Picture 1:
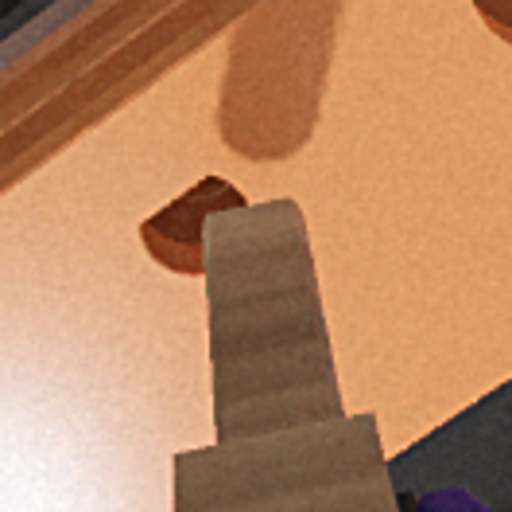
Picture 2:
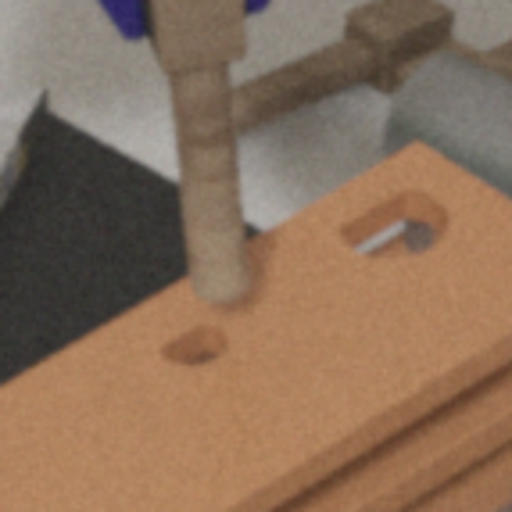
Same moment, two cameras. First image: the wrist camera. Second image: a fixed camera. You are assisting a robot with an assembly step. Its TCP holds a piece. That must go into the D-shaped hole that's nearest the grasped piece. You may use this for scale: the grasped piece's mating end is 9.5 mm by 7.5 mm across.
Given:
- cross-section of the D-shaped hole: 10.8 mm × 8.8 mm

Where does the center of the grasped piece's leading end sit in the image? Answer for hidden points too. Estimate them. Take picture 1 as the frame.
(254, 229)
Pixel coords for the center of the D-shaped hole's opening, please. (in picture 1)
(196, 224)
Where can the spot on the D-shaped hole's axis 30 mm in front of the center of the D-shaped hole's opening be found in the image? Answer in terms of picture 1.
(205, 400)
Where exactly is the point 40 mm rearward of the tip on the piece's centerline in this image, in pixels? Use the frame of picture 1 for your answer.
(286, 470)
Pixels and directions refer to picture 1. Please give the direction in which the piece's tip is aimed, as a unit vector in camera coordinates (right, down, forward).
[-0.07, -0.31, 0.95]
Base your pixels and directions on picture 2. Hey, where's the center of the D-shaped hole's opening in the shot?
(194, 343)
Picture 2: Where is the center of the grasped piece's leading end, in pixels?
(220, 288)
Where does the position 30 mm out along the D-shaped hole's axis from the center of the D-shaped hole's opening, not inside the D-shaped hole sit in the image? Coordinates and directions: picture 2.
(177, 195)
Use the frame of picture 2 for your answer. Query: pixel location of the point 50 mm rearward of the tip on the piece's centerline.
(193, 19)
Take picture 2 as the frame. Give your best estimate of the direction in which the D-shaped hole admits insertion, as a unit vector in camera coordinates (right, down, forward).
[0.10, 0.67, 0.73]
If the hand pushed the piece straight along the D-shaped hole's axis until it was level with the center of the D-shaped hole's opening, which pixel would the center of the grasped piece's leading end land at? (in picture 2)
(224, 326)
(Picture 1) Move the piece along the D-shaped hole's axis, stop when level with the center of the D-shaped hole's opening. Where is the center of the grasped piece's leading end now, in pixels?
(249, 190)
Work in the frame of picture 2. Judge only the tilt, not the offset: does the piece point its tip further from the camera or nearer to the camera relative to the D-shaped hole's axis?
nearer
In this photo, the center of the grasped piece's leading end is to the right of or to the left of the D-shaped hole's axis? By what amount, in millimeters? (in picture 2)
right, 5.3 mm
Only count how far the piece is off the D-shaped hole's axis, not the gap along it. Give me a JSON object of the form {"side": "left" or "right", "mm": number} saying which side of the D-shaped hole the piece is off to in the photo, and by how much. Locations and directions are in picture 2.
{"side": "right", "mm": 5.3}
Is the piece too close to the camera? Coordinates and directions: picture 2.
No.
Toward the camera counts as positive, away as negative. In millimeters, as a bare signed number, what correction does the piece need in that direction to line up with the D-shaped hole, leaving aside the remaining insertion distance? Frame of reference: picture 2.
3.4
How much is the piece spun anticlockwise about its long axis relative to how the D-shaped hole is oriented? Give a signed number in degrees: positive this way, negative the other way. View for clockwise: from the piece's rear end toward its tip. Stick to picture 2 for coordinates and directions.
-26
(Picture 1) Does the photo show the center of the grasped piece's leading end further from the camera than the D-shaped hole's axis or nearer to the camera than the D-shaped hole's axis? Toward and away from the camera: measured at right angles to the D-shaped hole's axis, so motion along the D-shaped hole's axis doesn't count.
nearer
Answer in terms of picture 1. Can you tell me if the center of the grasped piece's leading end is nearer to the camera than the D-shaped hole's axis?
yes
